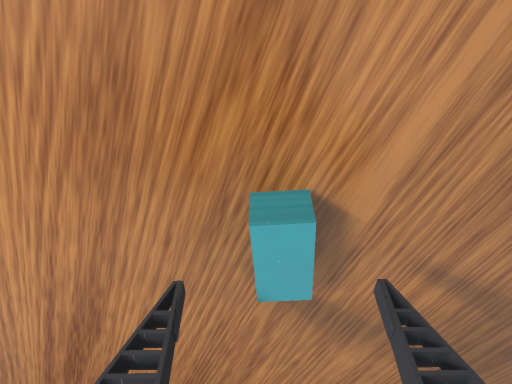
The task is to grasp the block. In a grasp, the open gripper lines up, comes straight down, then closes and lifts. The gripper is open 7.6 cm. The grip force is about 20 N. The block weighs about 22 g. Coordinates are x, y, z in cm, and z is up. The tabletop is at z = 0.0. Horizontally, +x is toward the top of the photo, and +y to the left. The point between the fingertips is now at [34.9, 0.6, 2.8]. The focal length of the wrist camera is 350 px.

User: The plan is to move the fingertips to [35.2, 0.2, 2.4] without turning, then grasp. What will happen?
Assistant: The fingers miss it, and close on air.
